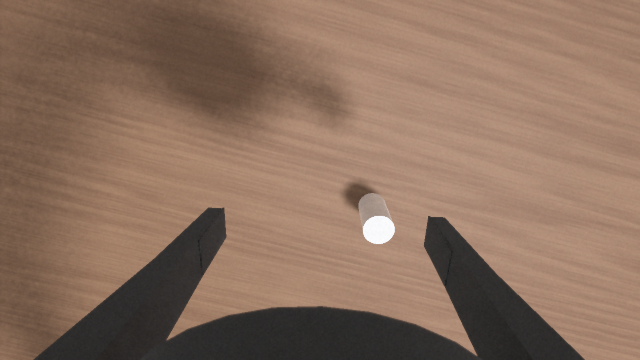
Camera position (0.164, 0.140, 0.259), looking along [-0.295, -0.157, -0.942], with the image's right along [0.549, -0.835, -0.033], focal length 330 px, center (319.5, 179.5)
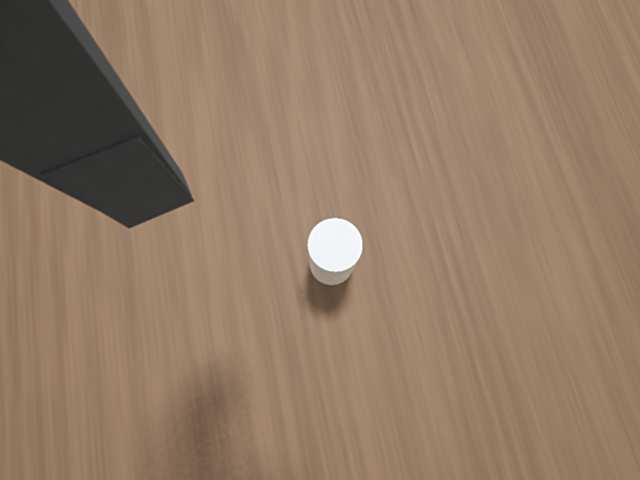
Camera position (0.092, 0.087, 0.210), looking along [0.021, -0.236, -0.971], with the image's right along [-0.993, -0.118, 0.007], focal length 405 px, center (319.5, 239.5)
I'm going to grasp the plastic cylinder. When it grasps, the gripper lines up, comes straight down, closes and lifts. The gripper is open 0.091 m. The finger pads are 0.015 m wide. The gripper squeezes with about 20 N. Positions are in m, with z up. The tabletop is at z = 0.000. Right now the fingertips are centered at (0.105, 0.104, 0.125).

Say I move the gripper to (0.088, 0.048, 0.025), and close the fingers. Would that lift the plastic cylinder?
Yes

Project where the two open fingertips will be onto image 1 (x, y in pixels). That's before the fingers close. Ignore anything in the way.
(316, 217) and (433, 222)

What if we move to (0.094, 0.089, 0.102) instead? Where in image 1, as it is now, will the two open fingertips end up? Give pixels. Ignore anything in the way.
(252, 232) and (422, 239)

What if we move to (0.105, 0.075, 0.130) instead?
(277, 259) and (479, 268)

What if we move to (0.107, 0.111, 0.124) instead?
(215, 210) and (416, 218)

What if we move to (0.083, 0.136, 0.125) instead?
(141, 222) and (338, 231)

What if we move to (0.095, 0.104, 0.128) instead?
(213, 241) and (413, 250)

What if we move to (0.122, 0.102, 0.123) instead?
(249, 194) and (454, 202)

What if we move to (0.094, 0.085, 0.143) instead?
(239, 285) and (456, 295)

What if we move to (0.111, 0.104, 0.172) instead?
(189, 274) and (480, 288)
